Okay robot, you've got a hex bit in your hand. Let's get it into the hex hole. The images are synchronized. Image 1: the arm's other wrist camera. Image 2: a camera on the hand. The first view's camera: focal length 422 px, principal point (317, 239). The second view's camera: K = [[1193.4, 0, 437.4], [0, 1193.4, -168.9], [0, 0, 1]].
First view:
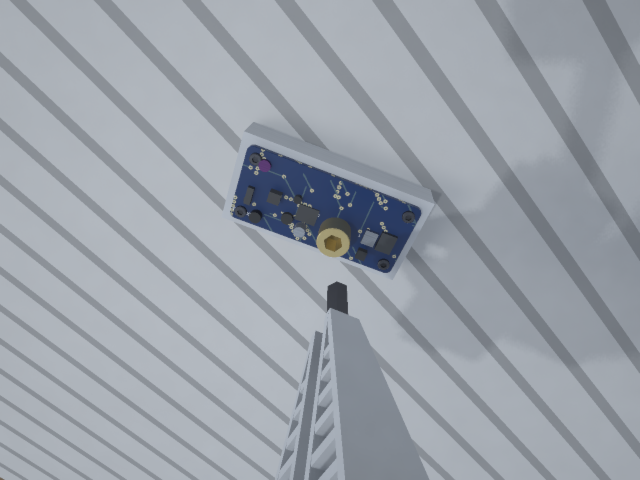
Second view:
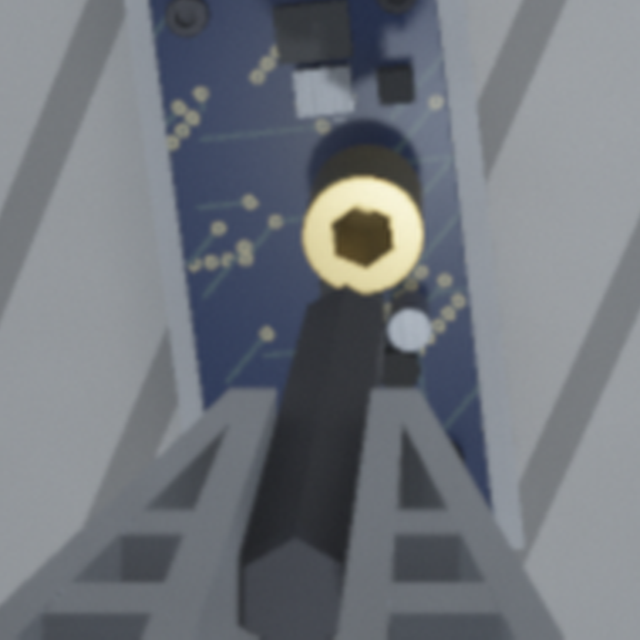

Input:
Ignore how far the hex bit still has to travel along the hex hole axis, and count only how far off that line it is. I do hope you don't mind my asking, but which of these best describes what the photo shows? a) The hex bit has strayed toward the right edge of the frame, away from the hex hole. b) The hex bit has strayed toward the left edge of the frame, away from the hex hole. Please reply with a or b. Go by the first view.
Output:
a

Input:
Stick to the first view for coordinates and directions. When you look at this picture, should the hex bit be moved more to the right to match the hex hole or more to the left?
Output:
left

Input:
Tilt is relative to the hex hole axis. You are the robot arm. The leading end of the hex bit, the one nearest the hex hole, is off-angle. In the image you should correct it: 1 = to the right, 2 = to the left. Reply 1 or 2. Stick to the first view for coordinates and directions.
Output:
1

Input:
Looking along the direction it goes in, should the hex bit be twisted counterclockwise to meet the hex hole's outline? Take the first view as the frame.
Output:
Yes.

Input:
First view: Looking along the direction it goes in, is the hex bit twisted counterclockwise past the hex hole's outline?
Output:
No.

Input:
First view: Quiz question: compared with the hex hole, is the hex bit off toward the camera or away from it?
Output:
Away from it

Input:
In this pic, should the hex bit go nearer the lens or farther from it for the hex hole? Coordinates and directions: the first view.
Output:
Nearer

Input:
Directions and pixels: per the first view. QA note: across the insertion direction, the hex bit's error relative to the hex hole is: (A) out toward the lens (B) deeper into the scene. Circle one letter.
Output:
B
